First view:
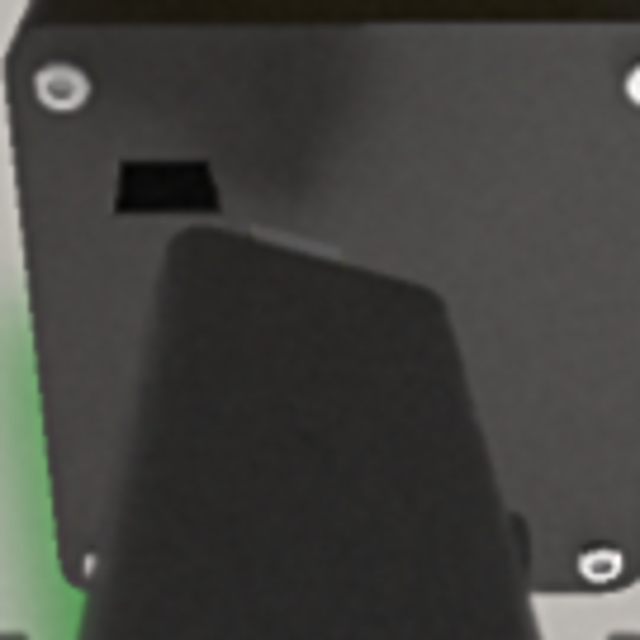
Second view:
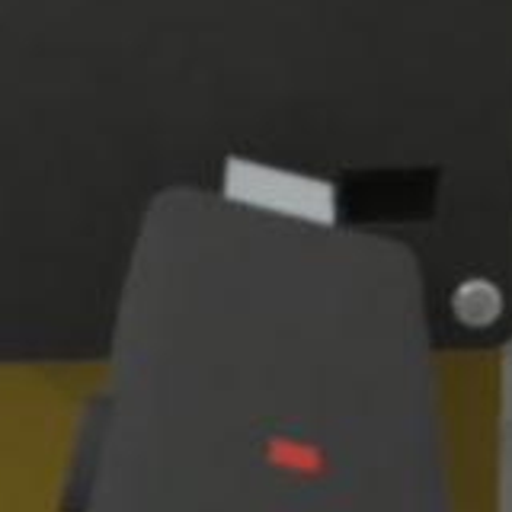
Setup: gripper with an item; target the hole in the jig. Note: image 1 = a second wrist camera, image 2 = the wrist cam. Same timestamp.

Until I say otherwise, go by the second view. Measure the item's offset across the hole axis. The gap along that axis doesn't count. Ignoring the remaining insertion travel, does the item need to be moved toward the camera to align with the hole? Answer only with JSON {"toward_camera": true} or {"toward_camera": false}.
{"toward_camera": false}

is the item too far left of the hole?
yes

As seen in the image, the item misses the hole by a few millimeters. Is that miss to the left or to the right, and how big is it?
To the left, 11.3 mm

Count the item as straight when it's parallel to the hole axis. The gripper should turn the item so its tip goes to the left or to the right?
So the tip goes to the left.

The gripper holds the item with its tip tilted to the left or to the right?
The tip is tilted to the right.

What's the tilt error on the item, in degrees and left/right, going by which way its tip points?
4° right

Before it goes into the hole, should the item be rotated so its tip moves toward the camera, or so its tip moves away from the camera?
It should be rotated so its tip moves away from the camera.

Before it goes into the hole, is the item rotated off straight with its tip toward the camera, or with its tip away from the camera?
It's rotated with its tip toward the camera.

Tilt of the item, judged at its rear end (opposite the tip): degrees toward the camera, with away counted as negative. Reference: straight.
-11°

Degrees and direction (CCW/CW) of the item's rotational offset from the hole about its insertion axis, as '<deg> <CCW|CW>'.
18 CW

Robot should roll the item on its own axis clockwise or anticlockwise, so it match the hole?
anticlockwise
